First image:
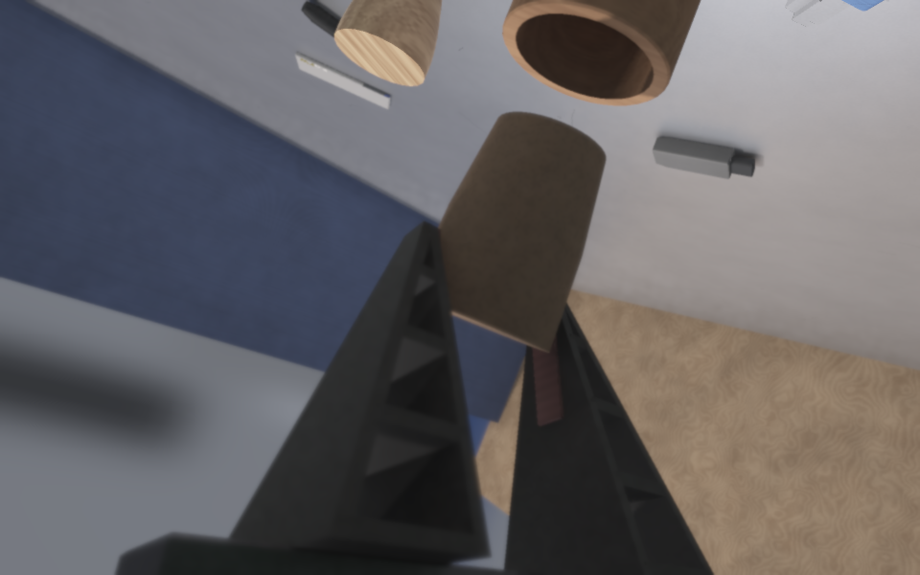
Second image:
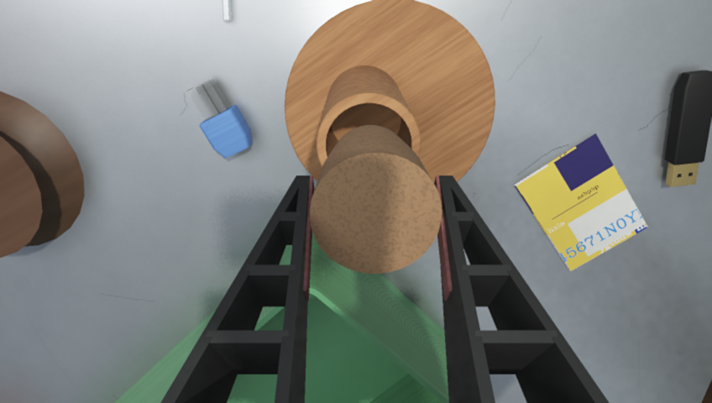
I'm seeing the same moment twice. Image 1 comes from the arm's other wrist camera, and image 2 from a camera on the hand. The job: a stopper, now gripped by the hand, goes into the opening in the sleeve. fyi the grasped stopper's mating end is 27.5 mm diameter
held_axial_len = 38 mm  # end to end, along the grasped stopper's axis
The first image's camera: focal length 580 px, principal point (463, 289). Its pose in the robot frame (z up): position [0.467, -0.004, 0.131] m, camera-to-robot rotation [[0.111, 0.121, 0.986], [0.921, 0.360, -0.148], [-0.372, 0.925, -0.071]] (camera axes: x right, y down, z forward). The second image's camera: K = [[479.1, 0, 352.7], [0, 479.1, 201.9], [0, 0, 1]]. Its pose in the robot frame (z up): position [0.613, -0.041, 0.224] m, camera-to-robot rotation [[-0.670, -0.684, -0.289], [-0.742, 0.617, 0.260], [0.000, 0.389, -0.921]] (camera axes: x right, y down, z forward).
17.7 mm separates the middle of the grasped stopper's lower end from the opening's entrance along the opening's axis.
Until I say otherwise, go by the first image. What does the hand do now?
It's lined up and straight, so slide it straight in.
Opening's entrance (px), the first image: (582, 60)
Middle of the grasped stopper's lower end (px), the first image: (550, 142)
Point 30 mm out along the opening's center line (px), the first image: (527, 199)
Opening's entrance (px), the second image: (368, 146)
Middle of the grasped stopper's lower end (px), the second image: (370, 162)
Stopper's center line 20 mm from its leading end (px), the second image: (372, 187)
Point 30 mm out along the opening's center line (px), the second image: (372, 177)
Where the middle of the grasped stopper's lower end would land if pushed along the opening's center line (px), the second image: (368, 146)
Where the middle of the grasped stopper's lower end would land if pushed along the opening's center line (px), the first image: (582, 60)
